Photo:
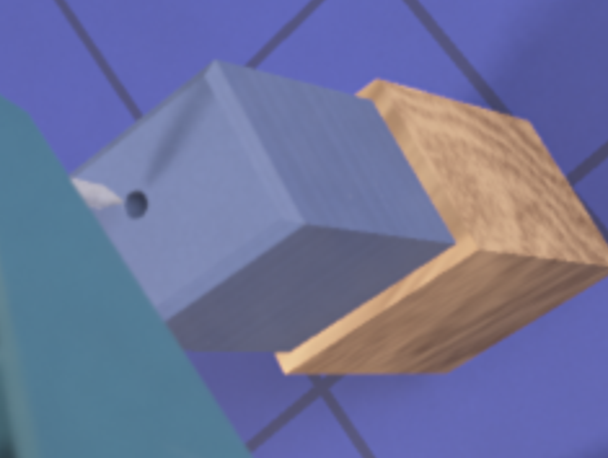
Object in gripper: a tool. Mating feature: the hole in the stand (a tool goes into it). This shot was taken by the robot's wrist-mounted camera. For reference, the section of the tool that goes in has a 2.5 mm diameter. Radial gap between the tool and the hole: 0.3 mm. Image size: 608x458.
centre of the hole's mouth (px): (134, 204)
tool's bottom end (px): (122, 201)
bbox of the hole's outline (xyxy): [123, 190, 146, 218]
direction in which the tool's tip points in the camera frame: [0.71, 0.18, 0.68]
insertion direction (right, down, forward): [0.66, 0.11, 0.75]
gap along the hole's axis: 2 mm
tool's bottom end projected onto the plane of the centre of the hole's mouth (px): (133, 203)
